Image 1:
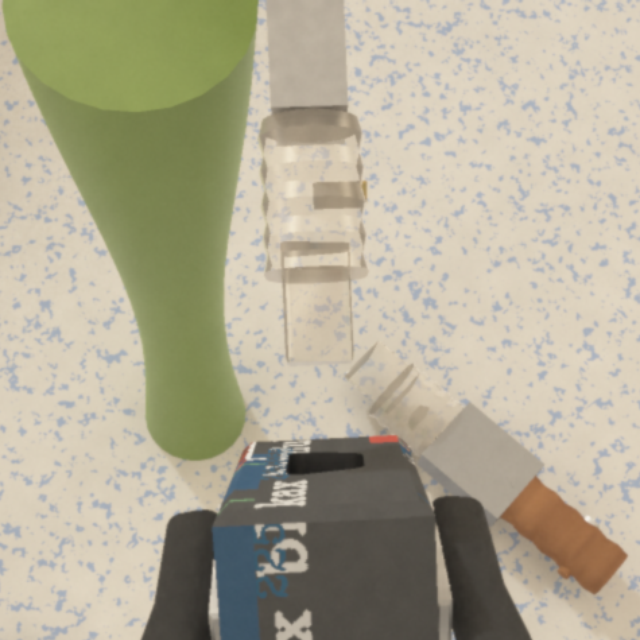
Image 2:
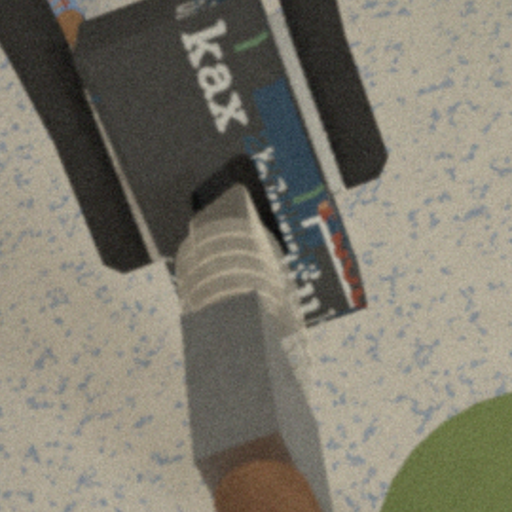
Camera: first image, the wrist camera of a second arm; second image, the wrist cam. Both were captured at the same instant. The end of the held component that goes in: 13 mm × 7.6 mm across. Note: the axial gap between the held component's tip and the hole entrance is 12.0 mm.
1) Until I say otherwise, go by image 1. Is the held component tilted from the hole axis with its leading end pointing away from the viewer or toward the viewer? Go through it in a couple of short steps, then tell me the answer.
If it were straight, the held component would be seen about 84° from end-on
It's seen about 92° from end-on
Its rear end leans 92 - 84 = 8° away from the viewer, so its leading end points toward the viewer
Answer: toward

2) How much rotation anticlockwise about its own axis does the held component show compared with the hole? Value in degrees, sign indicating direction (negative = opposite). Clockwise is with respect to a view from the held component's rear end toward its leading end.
1

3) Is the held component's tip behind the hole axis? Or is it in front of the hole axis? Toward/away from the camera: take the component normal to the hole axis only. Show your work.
Image 1: leading end at [320, 363], hole at [325, 461]
Image 2: leading end at [231, 238], hole at [236, 217]
Let g be the gap along the axis, d the offset away from image 1's camera, and s the offset to the right in image 1
s ≈ 0.0 mm
In image 1 it looks 11.3 mm out along the axis: 0.98 g + 0.19 d = 11.3
In image 2 it looks 2.3 mm out along the axis: 0.37 g + 0.88 d + 0.28 s = 2.3
Solving: g = 12.0 mm, d = -2.4 mm
Answer: in front

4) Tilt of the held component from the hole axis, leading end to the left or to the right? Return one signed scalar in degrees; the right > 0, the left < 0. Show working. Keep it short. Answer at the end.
Leading end at [320, 363]
30 mm back along its center line: [309, 97]
If it were straight, that would be at [306, 89]
The difference has a component of 2.1 px to the right
At about 8.98 px/mm, that's 2.1 / 8.98 = 0.2 mm
Its rear end leans asin(0.2 / 30) = 0° that way
Answer: 0
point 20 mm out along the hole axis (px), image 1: [317, 291]
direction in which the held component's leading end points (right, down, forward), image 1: [0.04, 1.00, 0.07]
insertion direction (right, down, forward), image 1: [0.04, 0.98, 0.21]
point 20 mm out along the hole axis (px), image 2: [241, 284]
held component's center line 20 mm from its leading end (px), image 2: [245, 334]
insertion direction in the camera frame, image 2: [-0.09, -0.55, 0.83]
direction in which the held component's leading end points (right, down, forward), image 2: [-0.13, -0.66, 0.74]
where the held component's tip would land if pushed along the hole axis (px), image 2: [229, 199]
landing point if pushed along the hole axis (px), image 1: [325, 465]

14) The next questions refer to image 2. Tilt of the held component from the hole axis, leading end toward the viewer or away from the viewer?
toward

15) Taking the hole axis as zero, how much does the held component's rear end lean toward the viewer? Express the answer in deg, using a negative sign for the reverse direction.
-8
